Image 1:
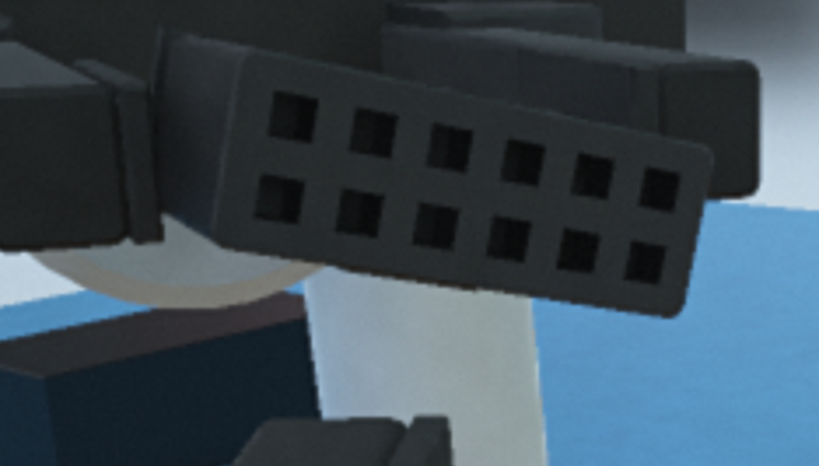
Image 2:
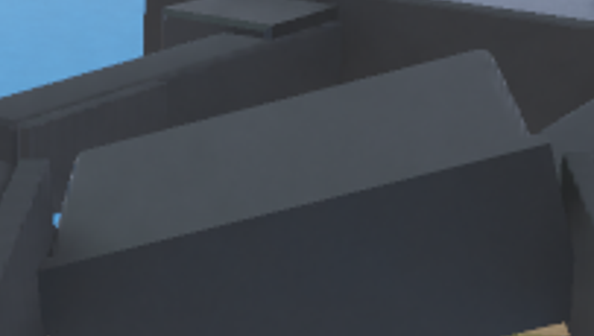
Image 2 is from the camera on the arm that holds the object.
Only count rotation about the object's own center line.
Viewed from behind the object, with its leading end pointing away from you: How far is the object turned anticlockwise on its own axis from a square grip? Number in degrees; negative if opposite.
14
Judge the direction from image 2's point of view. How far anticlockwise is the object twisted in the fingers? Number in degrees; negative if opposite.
14
